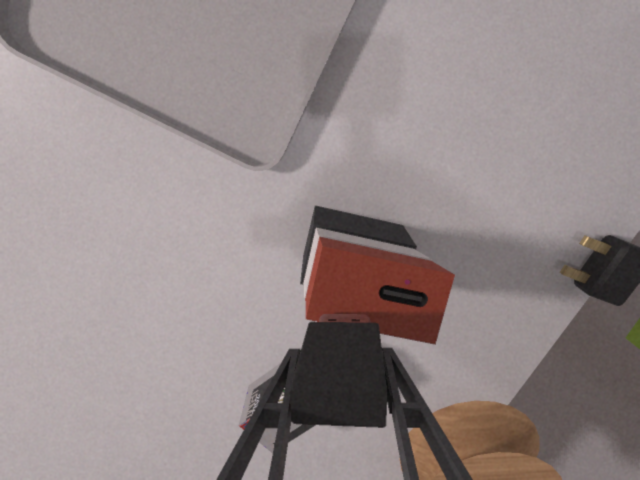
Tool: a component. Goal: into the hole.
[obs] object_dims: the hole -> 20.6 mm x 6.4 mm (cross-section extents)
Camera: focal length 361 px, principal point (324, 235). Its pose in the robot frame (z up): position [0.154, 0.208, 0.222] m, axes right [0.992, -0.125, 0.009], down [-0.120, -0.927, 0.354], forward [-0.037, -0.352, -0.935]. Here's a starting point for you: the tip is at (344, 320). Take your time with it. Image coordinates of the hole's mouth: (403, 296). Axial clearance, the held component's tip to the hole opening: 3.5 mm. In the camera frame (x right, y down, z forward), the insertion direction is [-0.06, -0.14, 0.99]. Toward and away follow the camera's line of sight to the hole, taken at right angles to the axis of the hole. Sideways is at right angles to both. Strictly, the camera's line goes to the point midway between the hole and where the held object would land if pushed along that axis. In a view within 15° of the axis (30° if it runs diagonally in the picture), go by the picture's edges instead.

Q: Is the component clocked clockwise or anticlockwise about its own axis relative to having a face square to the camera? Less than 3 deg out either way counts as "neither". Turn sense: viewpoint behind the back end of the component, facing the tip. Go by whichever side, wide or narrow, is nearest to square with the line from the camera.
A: Anticlockwise
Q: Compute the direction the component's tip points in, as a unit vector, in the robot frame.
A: [0.08, -0.14, -0.99]
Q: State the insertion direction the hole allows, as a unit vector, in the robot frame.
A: [-0.08, -0.21, -0.97]
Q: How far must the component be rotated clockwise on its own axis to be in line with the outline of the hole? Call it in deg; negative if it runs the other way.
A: 14
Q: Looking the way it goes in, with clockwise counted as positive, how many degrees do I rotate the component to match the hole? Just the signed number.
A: +14
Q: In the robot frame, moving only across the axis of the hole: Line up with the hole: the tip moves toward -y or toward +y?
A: +y
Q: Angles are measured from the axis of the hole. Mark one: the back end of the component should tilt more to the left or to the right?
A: right
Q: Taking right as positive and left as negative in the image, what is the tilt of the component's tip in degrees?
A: 10°
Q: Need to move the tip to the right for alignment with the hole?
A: Yes
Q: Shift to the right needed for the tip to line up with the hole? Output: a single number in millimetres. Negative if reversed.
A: 25
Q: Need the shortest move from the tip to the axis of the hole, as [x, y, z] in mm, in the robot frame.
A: [24.8, 4.7, -3.0]
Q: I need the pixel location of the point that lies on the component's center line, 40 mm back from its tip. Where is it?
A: (339, 385)
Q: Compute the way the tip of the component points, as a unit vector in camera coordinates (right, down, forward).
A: [0.09, -0.23, 0.97]
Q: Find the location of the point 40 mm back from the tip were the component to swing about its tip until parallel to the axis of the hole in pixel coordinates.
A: (361, 373)
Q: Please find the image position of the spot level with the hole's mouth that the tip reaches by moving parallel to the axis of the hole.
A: (343, 317)
